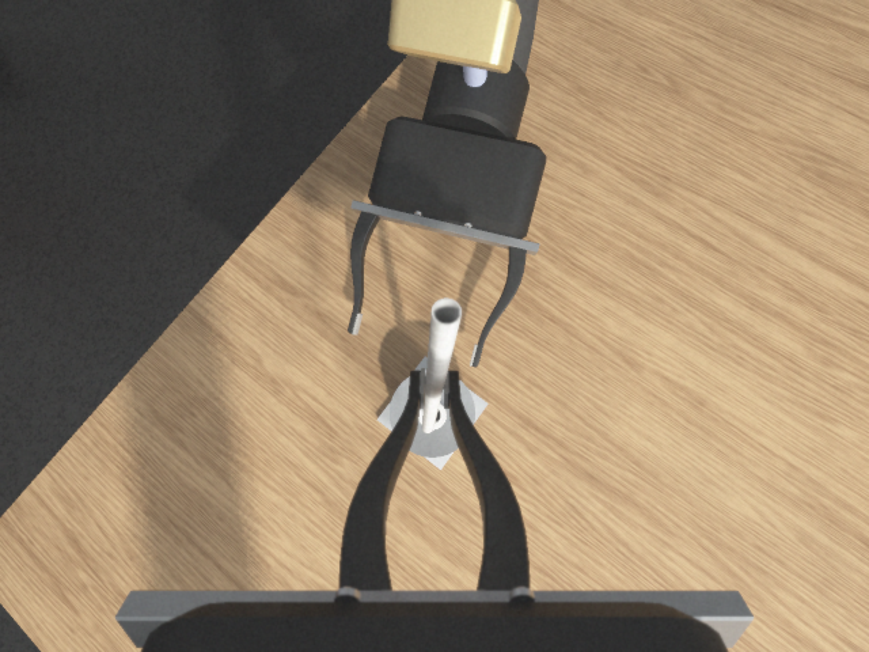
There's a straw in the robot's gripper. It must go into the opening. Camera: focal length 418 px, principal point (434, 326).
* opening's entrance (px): (432, 415)
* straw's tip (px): (427, 427)
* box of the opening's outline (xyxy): [423, 406, 440, 424]
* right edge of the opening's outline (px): (440, 415)
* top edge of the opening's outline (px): (432, 406)
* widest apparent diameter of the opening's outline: 18 px
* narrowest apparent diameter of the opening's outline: 17 px
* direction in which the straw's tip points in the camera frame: [-0.04, 0.39, 0.92]
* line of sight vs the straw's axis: 9°
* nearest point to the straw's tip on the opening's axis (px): (432, 415)
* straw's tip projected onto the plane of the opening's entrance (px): (428, 425)
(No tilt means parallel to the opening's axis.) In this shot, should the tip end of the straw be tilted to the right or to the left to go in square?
It should be tilted to the right.
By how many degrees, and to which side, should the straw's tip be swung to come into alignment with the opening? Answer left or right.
3 degrees, right
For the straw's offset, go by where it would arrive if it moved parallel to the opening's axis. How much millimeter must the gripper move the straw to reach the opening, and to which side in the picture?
2.7 mm to the right
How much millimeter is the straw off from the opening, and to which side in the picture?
2.7 mm to the left
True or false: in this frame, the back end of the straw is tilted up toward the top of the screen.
True
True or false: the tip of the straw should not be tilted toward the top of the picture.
False
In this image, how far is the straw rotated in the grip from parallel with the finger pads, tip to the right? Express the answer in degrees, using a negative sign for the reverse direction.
-2
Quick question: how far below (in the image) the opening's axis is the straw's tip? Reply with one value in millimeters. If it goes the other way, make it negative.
6.5
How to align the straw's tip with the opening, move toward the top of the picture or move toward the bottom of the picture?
up
